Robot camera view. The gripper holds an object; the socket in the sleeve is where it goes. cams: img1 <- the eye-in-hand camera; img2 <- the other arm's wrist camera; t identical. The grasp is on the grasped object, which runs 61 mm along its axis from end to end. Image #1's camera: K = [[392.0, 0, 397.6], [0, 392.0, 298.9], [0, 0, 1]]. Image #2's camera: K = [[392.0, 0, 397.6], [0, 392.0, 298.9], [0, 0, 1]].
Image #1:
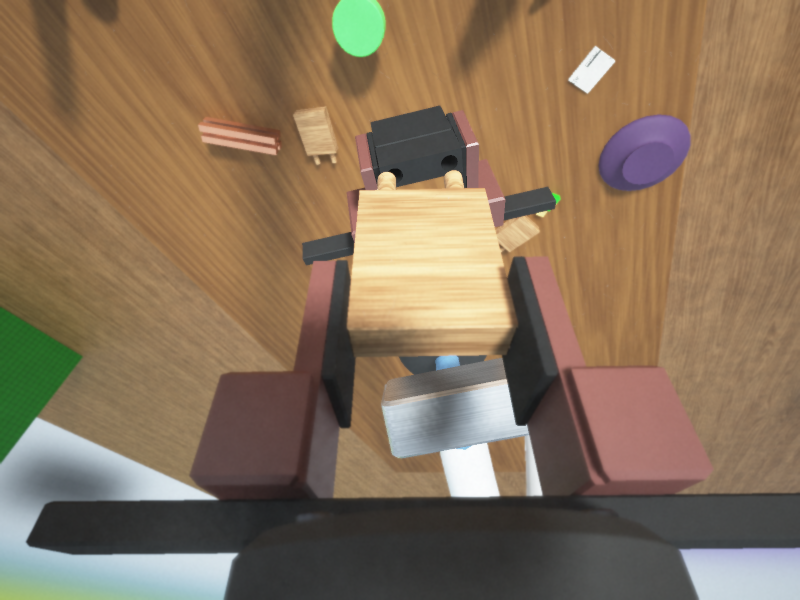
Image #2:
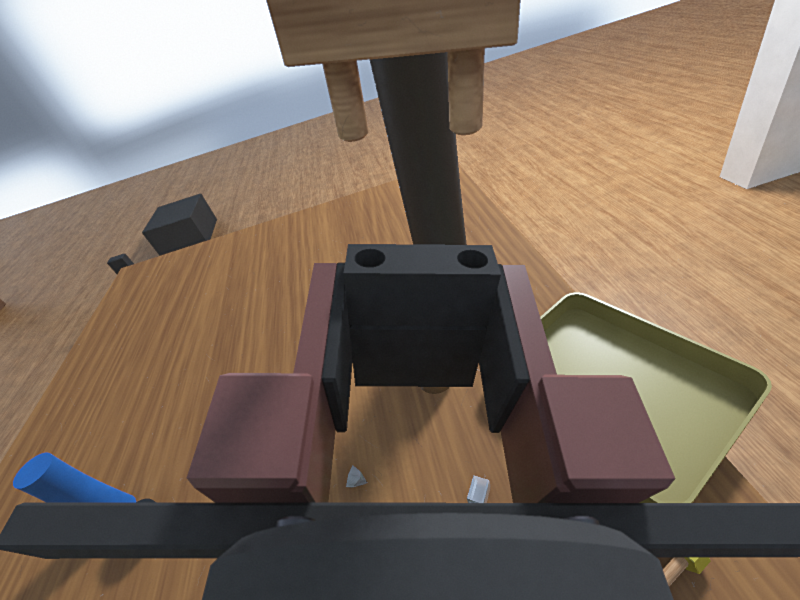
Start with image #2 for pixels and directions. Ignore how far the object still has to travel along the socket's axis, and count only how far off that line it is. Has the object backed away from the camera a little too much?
Yes

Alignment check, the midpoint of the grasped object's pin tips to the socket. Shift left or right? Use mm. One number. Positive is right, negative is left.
3.7

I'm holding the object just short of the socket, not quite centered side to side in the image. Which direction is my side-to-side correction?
Rightward.

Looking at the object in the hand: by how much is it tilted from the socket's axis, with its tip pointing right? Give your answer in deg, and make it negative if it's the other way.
7.5

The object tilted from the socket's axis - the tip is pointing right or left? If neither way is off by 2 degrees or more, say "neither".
Right

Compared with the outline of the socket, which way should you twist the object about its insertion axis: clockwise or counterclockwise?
Twist it counterclockwise.

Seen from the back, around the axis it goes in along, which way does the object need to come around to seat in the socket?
Counterclockwise

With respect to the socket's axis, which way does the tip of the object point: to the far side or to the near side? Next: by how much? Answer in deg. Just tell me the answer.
Far side, 2.1 degrees

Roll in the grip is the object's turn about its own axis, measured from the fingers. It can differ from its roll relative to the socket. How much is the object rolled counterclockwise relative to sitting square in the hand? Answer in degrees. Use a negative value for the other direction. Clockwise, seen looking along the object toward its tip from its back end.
0.0
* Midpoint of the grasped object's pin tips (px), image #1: (419, 178)
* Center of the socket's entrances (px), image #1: (421, 169)
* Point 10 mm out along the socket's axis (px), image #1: (426, 184)
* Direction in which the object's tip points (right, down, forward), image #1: [-0.01, -0.77, 0.63]
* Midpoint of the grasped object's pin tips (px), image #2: (408, 133)
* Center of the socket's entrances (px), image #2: (421, 258)
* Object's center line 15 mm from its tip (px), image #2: (399, 37)
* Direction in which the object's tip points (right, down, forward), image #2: [0.12, 0.71, 0.70]
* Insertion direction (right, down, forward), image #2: [-0.02, 0.73, 0.68]
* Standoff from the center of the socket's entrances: 21.0 mm
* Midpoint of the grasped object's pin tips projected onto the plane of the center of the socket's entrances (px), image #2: (405, 230)
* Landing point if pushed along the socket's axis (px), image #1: (409, 146)
